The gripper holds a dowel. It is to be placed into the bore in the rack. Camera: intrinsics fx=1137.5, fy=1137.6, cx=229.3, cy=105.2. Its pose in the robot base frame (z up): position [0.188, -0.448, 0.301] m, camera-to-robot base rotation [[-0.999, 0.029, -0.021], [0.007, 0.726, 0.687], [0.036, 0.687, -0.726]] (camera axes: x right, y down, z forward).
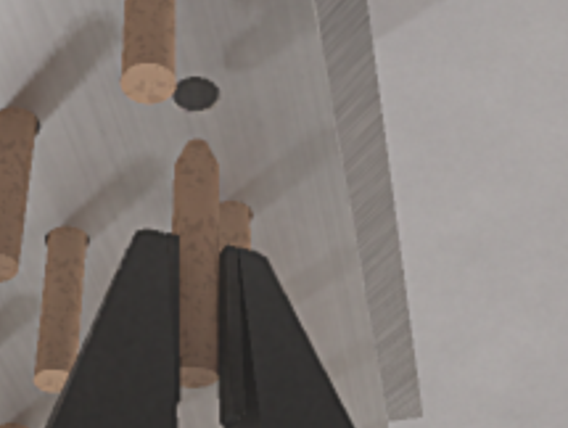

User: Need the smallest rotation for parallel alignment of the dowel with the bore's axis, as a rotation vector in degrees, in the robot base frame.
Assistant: [9, -2, 0]
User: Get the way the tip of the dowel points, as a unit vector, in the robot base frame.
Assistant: [-0.04, -0.16, -0.99]
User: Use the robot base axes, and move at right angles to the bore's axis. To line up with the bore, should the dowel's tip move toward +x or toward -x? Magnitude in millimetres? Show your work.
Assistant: Move to the right ≈ -0.1 mm, along [-1.00, 0.01, 0.00]
Move away from the viewer ≈ -0.2 mm, along [0.01, 1.00, 0.00]
x: -0.1 × -1.0 + -0.2 × 0.01 = 0.1 mm
Final answer: +x, 0.1 mm
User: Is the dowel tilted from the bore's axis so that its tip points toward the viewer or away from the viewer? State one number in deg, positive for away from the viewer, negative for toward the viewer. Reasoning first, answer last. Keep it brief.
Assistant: If it were straight, the dowel would be seen about 45° from end-on
It's seen about 55° from end-on
Its back end leans 55 - 45 = 10° away from the viewer, so its tip points toward the viewer
Final answer: -10
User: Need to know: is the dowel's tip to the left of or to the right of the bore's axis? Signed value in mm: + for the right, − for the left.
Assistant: 0.1
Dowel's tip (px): [197, 145]
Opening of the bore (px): [195, 95]
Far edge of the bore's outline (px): [195, 112]
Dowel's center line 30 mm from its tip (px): [192, 354]
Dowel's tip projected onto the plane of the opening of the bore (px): [196, 96]
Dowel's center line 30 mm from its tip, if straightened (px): [201, 332]
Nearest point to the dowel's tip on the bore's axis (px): [196, 144]
